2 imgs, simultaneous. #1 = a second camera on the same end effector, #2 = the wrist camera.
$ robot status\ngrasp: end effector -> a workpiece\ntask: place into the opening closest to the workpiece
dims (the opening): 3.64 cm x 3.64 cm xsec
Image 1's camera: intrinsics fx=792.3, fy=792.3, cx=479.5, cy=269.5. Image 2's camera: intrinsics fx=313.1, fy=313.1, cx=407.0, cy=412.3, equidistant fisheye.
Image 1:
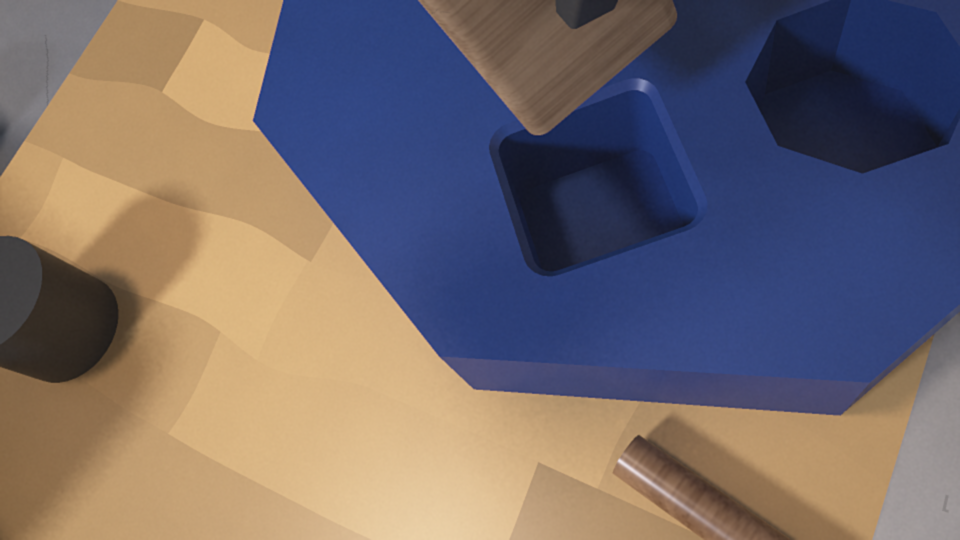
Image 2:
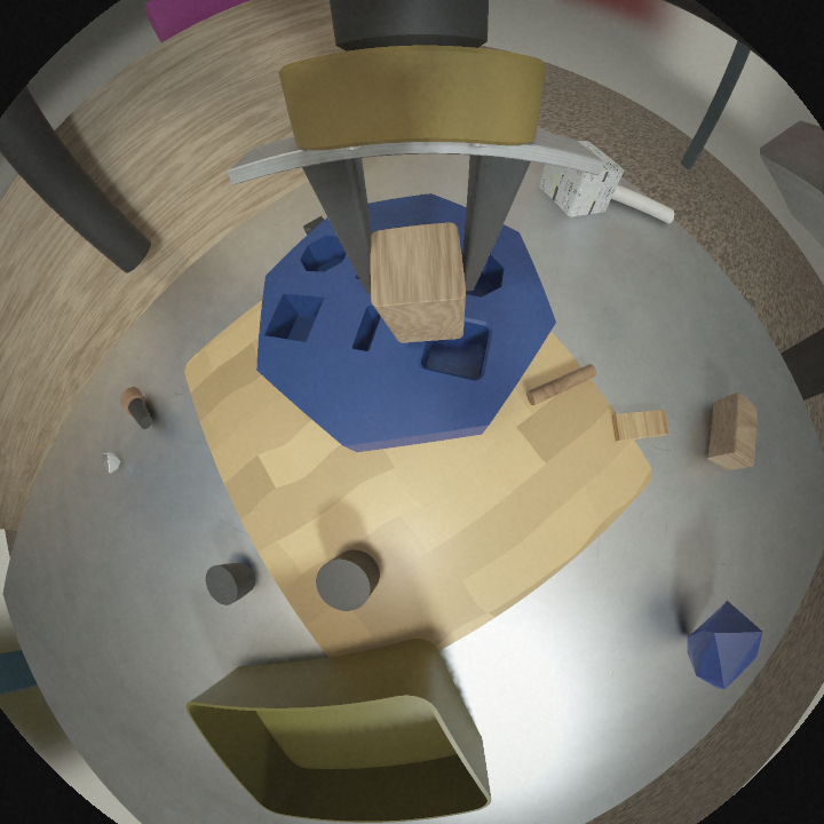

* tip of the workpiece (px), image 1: [559, 27]
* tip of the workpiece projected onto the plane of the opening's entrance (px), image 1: [578, 111]

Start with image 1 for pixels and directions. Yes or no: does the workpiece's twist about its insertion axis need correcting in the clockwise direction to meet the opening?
Yes

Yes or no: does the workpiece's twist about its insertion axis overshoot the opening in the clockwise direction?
No
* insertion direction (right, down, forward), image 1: [0.23, 0.36, 0.90]
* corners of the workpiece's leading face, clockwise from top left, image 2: [394, 284], [457, 278], [463, 338], [397, 343]
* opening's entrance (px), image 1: [592, 173]

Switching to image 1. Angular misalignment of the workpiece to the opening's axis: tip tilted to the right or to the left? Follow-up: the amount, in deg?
12 degrees right

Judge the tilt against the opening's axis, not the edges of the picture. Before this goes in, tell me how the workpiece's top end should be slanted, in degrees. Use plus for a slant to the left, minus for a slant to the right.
-12°
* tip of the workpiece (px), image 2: [428, 309]
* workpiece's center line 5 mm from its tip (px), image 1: [550, 13]

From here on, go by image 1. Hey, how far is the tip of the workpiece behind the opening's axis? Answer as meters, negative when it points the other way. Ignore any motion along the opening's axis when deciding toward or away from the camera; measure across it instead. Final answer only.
0.0166

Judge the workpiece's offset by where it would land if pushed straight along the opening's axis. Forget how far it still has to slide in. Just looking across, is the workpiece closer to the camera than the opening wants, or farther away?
farther away
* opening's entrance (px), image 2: [456, 344]
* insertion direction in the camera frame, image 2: [0.10, 0.24, 0.97]
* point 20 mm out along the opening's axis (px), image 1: [581, 125]
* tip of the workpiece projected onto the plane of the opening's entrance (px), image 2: [430, 335]
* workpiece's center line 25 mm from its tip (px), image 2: [423, 290]
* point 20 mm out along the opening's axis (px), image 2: [457, 328]
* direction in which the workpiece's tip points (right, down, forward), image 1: [0.42, 0.29, 0.86]
